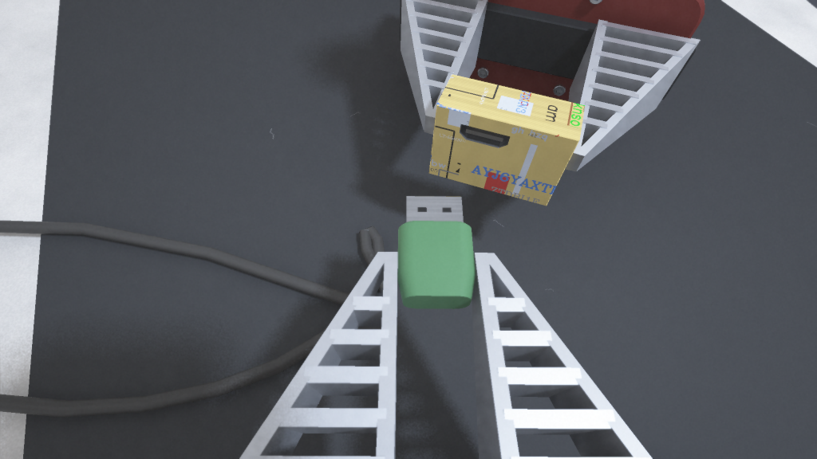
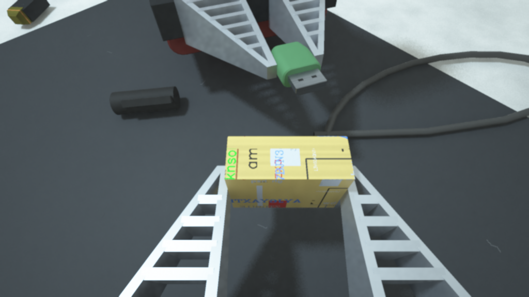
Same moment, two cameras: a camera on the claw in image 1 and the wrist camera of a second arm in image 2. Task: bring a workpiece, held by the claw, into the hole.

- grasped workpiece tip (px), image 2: [311, 88]
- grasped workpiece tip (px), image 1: [433, 200]
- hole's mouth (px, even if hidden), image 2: [299, 146]
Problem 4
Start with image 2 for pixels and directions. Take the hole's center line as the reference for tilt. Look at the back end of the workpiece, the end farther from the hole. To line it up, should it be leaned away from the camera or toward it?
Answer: Toward it
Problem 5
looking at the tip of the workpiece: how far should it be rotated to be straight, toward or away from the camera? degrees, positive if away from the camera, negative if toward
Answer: +2°
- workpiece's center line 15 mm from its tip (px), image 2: [296, 67]
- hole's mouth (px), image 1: [483, 137]
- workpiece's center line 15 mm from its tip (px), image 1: [435, 252]
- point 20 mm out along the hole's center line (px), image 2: [296, 103]
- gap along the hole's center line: 28 mm
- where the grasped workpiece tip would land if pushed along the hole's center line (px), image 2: [318, 147]
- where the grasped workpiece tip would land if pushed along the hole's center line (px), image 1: [461, 132]
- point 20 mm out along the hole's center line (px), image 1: [466, 184]
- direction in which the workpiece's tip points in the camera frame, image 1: [0.00, -0.88, 0.48]
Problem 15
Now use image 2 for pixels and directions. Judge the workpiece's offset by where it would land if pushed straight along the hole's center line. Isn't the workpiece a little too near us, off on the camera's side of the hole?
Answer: No
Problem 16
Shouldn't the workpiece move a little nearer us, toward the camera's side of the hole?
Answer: Yes
